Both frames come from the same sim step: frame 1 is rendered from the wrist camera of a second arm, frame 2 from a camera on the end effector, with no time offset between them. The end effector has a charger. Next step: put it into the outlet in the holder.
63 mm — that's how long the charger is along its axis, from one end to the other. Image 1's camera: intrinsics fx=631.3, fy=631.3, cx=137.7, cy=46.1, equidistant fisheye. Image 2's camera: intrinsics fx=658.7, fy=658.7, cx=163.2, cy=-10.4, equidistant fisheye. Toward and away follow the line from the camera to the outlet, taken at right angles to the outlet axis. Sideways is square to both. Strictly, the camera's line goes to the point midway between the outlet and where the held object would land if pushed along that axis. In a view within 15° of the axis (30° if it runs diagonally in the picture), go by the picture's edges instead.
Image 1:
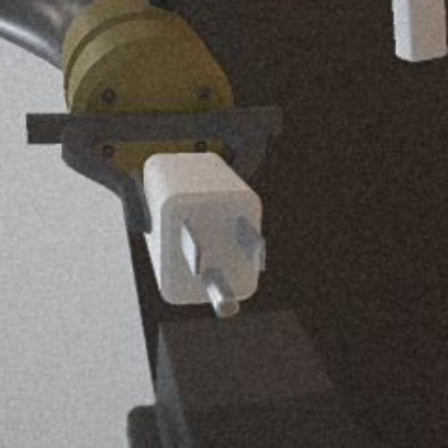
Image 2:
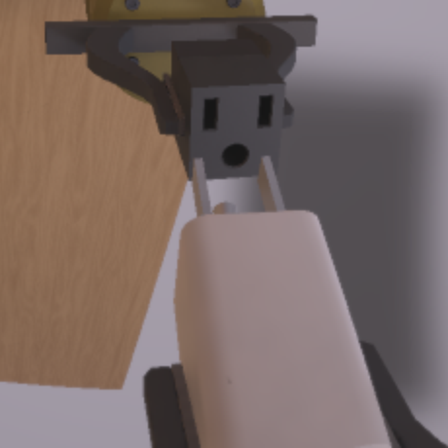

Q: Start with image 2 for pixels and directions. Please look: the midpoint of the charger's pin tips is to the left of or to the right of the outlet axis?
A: Left
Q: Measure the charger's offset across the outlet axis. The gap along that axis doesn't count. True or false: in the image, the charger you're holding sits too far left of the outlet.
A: True
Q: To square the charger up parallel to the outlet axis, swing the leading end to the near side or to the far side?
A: Far side
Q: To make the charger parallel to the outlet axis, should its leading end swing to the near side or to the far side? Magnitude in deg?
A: 10.2° to the far side
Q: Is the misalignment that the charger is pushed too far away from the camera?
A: No
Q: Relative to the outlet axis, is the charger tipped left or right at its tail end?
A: Left
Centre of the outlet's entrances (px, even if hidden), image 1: (220,370)
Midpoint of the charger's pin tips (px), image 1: (229,282)
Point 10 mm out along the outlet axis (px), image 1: (207,332)
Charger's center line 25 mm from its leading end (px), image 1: (206,241)
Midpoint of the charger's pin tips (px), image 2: (227,187)
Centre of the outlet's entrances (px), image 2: (236,133)
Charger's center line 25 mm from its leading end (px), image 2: (248,290)
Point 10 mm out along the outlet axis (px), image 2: (247,154)
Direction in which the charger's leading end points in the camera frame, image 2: [-0.07, -0.46, 0.88]
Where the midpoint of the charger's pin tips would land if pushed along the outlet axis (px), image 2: (204,132)
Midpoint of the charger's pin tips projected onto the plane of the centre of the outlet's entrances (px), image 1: (264,361)
